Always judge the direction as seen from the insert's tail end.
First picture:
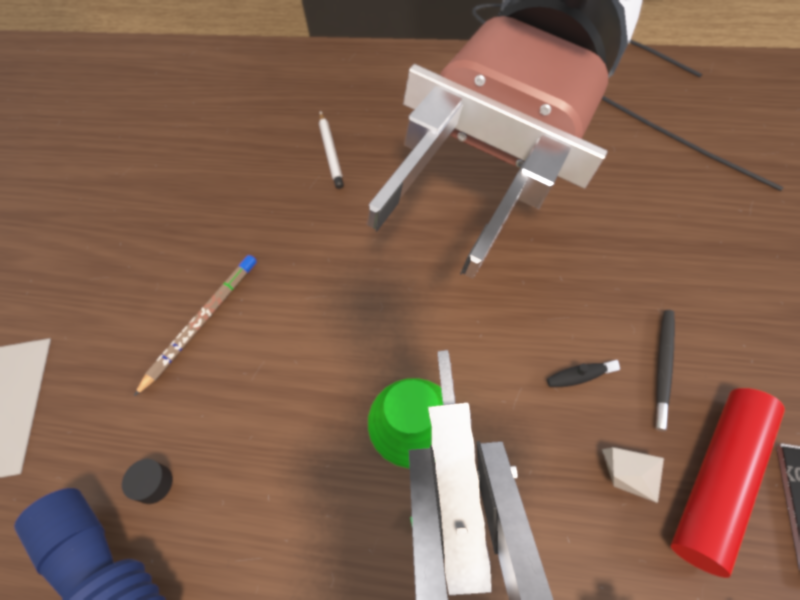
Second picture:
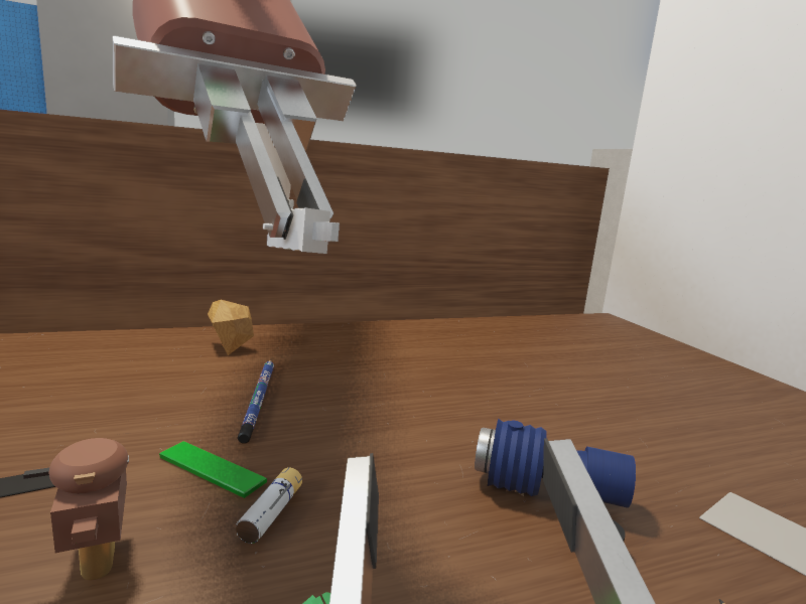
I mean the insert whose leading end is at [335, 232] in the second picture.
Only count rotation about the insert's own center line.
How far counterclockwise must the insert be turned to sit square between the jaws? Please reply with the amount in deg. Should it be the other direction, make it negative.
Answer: -6
